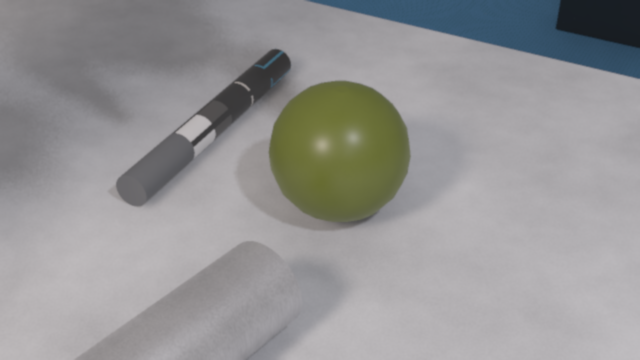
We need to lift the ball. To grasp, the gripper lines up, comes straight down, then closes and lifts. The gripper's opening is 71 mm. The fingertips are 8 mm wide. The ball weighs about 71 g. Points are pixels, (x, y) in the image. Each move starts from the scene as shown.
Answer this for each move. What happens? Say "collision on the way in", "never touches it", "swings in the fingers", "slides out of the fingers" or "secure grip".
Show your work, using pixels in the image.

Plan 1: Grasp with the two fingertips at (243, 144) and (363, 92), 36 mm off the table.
Way in: clear.
The fingers overlap it by 17 mm from their tips.
They meet a corner or a slope.
That's too steep for friction to hold.
Answer: slides out of the fingers

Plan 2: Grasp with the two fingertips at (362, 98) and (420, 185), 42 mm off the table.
Way in: a finger hits the ball at (354, 90).
Answer: collision on the way in
